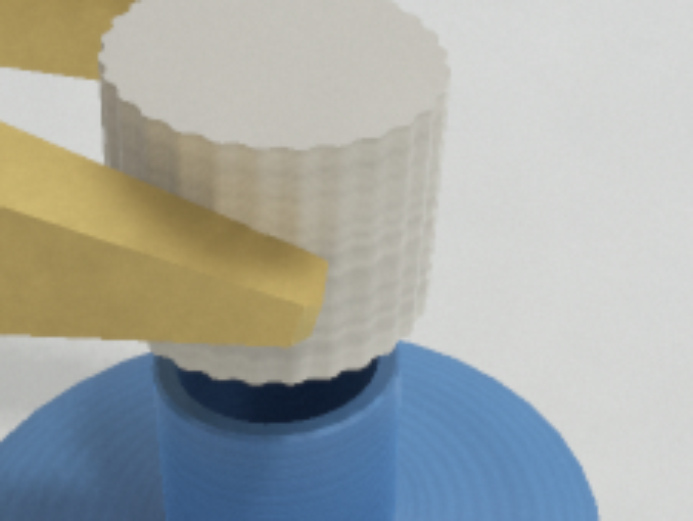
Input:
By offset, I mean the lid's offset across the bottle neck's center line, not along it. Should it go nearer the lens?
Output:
No
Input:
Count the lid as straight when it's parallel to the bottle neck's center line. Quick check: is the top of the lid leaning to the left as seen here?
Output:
No.
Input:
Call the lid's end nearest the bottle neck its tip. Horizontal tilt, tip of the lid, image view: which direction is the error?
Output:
Left
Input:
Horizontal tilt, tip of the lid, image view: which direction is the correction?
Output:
Right
